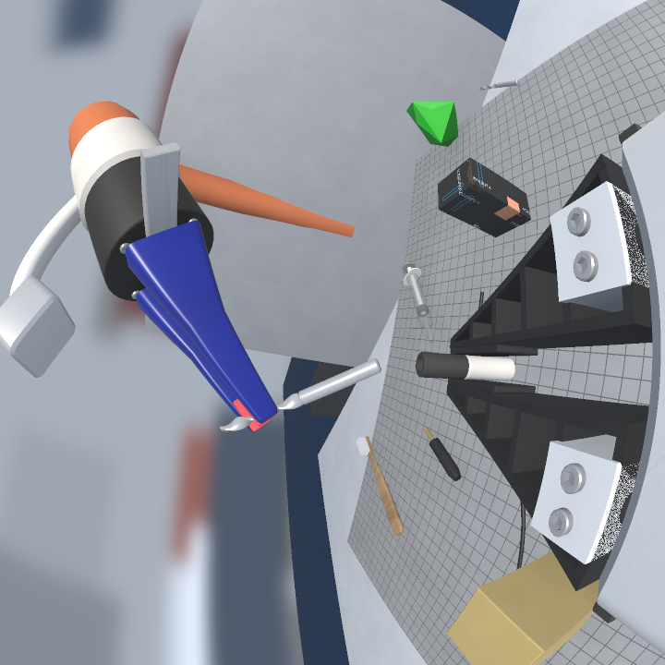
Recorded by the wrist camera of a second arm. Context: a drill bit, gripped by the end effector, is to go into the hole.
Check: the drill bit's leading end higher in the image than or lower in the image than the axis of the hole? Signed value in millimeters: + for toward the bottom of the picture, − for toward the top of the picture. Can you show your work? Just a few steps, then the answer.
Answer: Leading end at [379, 364], hole at [420, 364]
Gap along the axis ≈ 15.6 mm
Pushed straight in, it lands at [421, 367]
Its miss has a component of 2.9 px toward the bottom of the picture
Scale that way ≈ 2.83 px/mm
Offset = 2.9 / 2.83 = 1.0 mm
Final answer: +1.0
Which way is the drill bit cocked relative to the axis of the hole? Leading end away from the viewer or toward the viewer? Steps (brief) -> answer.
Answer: If it were straight, the drill bit would be seen about 76° from end-on
It's seen about 95° from end-on
Its tail end leans 95 - 76 = 19° away from the viewer, so its leading end points toward the viewer
Final answer: Toward
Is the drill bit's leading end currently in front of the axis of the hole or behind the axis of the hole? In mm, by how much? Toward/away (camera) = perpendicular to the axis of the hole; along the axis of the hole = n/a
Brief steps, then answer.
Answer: Leading end at [379, 364], hole at [420, 364]
Gap along the axis ≈ 15.6 mm
Pushed straight in, it lands at [421, 367]
Its miss has a component of 1.9 px toward the viewer
Scale that way ≈ 1.06 px/mm
Offset = 1.9 / 1.06 = 1.8 mm
Final answer: In front, 1.8 mm
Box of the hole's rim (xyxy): [417, 356, 423, 372]
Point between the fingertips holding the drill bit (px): [265, 423]
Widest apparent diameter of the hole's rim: 16 px
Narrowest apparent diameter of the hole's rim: 6 px
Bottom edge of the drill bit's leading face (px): [381, 370]
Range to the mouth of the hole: 10.9 cm
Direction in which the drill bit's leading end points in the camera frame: [0.89, -0.42, -0.19]
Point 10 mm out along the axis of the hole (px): [393, 362]
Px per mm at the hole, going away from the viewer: 1.0
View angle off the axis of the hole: 68°
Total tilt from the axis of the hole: 34°
